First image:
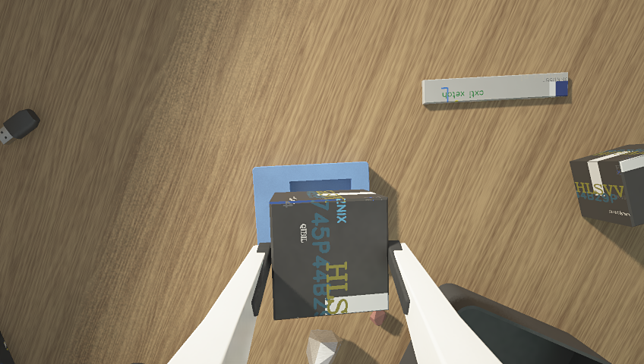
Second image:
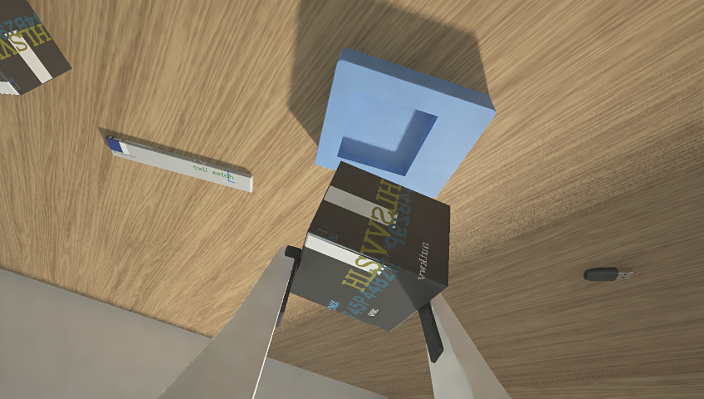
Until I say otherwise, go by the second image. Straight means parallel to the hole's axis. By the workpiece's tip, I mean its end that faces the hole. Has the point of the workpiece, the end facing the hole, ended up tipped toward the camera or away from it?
Away from it
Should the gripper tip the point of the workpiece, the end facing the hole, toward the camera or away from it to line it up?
Toward the camera
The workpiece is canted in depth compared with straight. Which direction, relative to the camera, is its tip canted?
Away from the camera
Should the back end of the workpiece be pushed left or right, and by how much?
Right, 8°
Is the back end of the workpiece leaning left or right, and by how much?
Left, 8°
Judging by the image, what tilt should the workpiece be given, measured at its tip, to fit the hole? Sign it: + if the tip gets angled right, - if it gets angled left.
-8°
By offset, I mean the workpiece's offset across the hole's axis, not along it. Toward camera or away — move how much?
1.1 mm away from the camera.
